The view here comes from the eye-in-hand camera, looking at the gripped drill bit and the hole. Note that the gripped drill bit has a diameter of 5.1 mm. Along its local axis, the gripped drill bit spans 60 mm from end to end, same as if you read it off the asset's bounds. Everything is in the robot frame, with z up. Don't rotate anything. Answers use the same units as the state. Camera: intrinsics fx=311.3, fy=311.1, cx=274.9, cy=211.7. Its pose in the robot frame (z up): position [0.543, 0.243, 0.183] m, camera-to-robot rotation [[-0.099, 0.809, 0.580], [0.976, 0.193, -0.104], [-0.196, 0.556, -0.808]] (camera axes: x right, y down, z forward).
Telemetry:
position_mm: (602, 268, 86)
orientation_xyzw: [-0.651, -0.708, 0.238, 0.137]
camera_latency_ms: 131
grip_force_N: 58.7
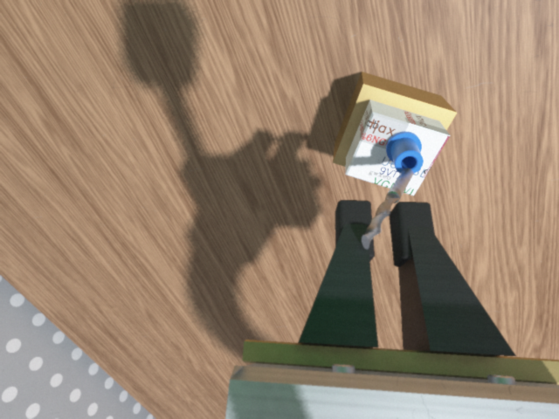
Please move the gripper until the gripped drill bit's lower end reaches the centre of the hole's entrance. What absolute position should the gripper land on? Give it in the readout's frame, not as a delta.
(598, 267, 85)
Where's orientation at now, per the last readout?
[-0.651, -0.708, 0.238, 0.137]
